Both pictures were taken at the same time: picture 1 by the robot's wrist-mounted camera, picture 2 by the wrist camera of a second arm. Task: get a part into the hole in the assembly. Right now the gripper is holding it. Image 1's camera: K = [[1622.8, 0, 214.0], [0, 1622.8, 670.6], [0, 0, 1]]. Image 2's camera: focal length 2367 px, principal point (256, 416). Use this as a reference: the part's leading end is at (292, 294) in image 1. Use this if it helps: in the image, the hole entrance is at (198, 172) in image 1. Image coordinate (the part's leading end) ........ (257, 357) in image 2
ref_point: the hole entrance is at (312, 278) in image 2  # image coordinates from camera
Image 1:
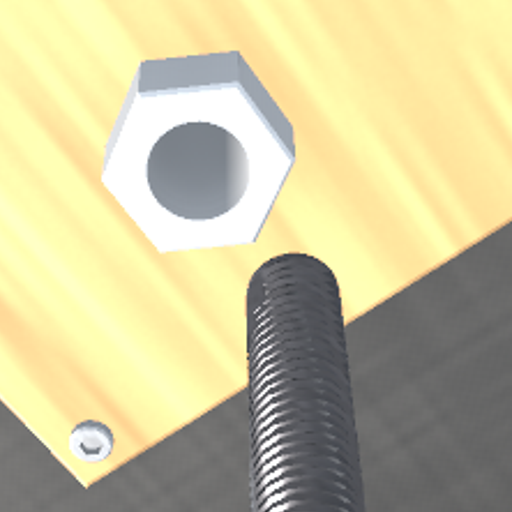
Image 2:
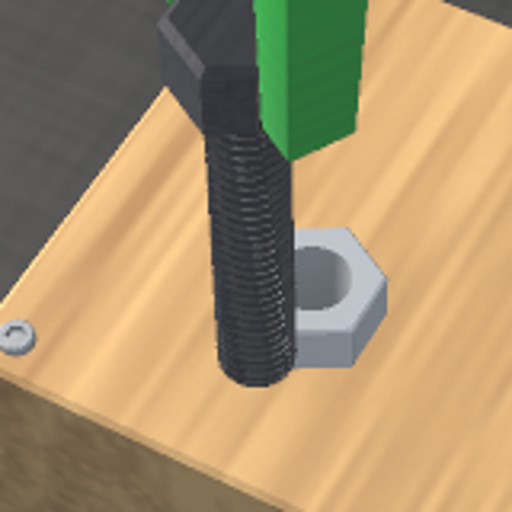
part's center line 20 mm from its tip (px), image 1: (300, 398)
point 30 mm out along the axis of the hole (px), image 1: (195, 325)
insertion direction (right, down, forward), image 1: [0.00, -0.67, 0.75]
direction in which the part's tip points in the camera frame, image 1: [0.00, -0.67, 0.75]
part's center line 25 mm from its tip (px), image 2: (252, 235)
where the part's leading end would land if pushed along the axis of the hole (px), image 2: (257, 368)
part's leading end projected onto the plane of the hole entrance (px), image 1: (292, 282)

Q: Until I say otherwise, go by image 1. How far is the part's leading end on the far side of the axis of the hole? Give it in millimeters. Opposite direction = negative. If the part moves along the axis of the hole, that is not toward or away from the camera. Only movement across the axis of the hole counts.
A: 12.5

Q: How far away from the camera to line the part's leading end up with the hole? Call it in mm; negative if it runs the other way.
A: -12.5

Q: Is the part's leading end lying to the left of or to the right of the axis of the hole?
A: right

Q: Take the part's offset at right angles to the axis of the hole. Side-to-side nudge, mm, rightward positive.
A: -9.2 mm

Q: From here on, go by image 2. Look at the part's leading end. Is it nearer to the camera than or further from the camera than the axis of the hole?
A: nearer
